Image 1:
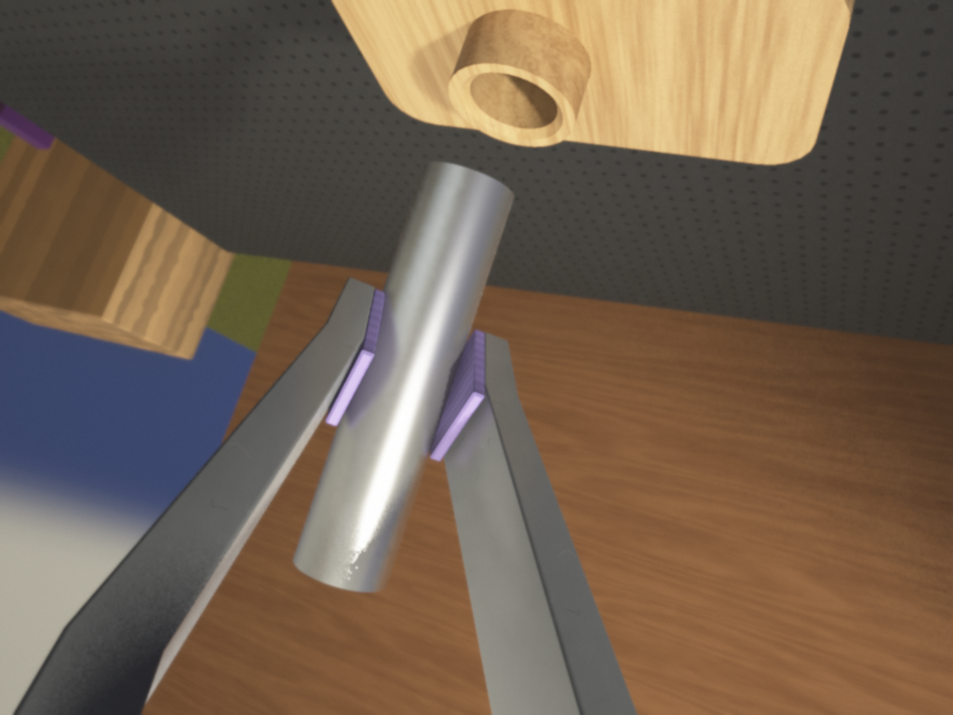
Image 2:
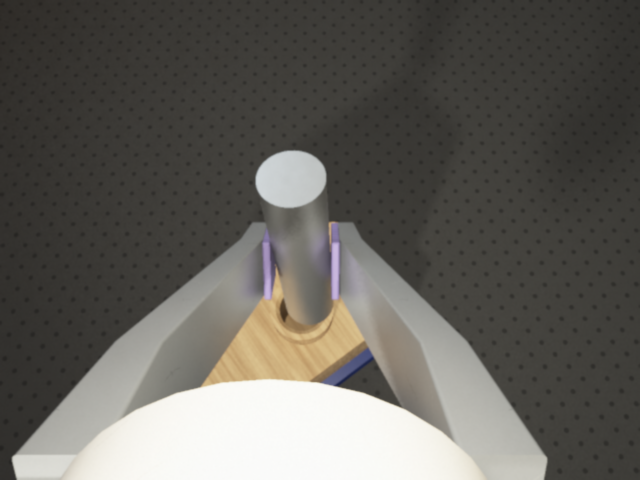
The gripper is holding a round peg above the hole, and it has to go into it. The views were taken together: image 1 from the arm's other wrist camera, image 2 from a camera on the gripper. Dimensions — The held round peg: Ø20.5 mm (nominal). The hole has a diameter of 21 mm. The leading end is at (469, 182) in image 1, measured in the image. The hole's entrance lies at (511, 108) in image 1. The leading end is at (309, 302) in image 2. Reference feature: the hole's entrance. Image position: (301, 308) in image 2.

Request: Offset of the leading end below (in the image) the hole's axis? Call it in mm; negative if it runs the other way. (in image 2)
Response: 2.4

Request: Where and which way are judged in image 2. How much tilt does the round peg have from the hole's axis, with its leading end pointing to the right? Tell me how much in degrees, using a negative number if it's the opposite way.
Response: 3

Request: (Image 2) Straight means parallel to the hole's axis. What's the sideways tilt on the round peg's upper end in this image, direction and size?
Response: Left, 3°

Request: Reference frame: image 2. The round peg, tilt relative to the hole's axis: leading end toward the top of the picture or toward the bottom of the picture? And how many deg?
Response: down, 11 degrees

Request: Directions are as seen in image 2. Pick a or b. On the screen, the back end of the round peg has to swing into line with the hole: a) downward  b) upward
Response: a
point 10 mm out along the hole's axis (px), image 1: (498, 145)
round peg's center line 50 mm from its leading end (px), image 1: (396, 401)
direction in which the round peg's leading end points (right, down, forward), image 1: [0.31, -0.95, 0.03]
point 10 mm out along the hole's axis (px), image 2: (301, 303)
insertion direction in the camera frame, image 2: [0.00, 0.33, 0.94]
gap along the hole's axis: 22.3 mm
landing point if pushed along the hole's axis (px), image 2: (310, 313)
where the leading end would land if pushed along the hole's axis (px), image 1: (498, 94)
